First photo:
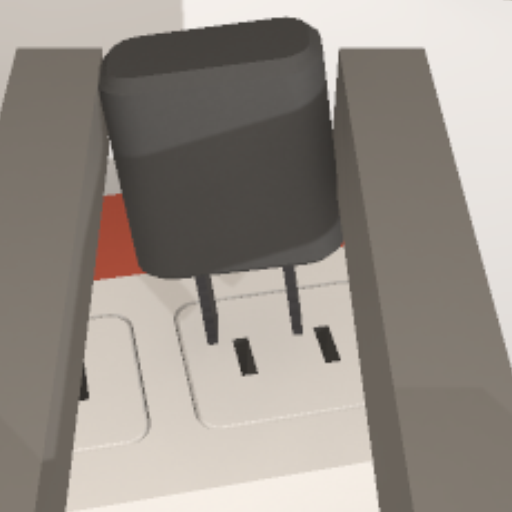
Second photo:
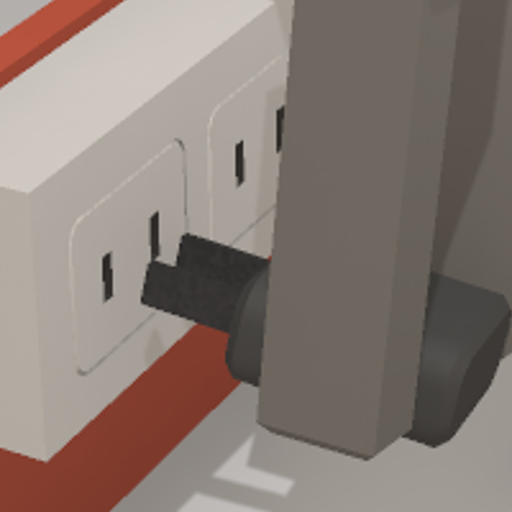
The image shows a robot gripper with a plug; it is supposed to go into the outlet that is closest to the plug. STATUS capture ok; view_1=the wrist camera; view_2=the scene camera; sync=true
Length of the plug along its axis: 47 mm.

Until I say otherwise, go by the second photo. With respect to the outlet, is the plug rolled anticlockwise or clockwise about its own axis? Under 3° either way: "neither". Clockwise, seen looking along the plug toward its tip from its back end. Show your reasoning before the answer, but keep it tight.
Across its tip, its midline runs from x=158, y=287 to x=166, y=246
Matched to the outlet, that would run from x=159, y=285 to x=164, y=248
So it's rolled about 11° clockwise
=> Clockwise

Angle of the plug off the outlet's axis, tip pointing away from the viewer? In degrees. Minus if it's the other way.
-11

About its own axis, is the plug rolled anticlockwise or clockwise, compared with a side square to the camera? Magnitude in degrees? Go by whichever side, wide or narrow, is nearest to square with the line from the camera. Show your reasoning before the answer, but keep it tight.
Across its tip, its midline runs from x=158, y=287 to x=166, y=246
Square to the camera, that would run from x=154, y=288 to x=169, y=245
So it's rolled about 24° anticlockwise
=> 24° anticlockwise

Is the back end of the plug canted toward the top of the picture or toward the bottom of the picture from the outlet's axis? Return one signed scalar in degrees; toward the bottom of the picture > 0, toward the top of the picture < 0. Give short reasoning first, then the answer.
Tip at x=162, y=267
30 mm back along its center line: x=360, y=333
If it were straight, that would be at x=352, y=317
The difference has a component of 13.7 px toward the bottom of the picture
At about 7.33 px/mm, that's 13.7 / 7.33 = 1.9 mm
Its back end leans asin(1.9 / 30) = 4° that way, so its tip points toward the top of the picture
=> +4

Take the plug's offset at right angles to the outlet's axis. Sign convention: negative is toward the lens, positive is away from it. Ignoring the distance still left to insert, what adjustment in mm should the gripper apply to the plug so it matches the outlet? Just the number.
-5.2

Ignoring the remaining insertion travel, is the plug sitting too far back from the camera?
Yes.
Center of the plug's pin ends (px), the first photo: x=255, y=327
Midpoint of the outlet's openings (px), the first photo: x=286, y=350
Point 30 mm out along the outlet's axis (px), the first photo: x=295, y=199
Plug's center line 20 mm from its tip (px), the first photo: x=236, y=219
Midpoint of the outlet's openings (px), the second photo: x=131, y=256
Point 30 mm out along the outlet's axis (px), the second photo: x=322, y=307
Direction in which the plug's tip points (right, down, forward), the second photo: [-0.91, -0.31, 0.28]
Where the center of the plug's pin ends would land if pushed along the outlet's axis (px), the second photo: x=147, y=263
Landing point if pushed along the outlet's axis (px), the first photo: x=254, y=338
